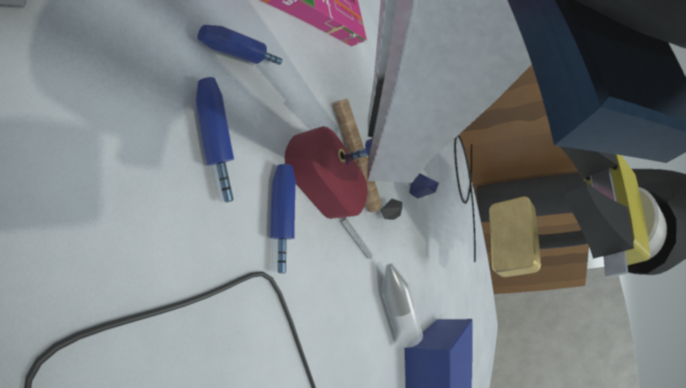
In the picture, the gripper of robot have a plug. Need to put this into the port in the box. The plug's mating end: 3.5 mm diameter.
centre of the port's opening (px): [342, 155]
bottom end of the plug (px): [345, 158]
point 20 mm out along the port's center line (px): [380, 146]
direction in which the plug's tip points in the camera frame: [-0.80, 0.20, 0.56]
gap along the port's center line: 0.002 m
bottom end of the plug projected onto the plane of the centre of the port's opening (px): [341, 159]
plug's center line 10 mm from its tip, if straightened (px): [364, 154]
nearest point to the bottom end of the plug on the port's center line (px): [346, 154]
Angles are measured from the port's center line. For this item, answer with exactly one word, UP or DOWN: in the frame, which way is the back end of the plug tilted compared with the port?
UP
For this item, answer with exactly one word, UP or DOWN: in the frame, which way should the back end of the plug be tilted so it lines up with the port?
DOWN
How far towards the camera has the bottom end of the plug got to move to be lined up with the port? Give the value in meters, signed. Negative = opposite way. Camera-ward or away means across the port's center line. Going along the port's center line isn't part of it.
-0.001
